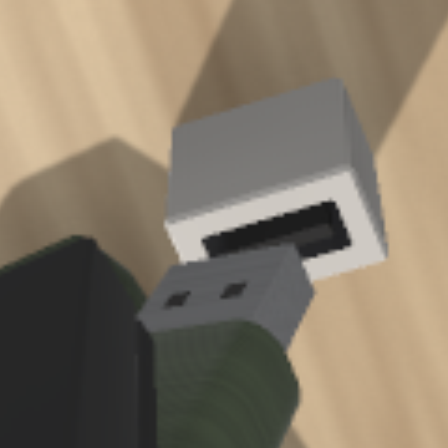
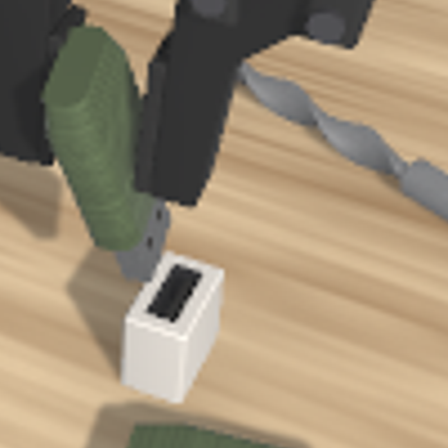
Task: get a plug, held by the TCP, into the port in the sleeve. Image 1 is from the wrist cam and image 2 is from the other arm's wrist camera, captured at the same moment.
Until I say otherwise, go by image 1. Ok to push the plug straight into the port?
No. Tilt the plug's back end 20° right and 4° farther from the camera, pivoting on its leading end. Roll it 5° clockwise, as seen from its back end. Move the plug 3 mm right and 3 mm farther from the camera. Then slide it straight in.
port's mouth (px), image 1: (276, 242)
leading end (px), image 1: (242, 278)
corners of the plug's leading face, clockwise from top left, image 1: (170, 263), (294, 241), (317, 292), (191, 313)
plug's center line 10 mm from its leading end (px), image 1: (196, 357)
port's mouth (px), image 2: (174, 292)
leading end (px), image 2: (148, 249)
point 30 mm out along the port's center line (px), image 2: (185, 138)
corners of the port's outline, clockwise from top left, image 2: (174, 263), (204, 273), (175, 322), (144, 312)
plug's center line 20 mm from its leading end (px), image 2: (116, 169)
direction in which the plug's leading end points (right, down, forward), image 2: [0.32, 0.68, 0.66]
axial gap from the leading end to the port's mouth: 9 mm
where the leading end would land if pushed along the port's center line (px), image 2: (146, 291)
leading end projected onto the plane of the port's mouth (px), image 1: (241, 209)
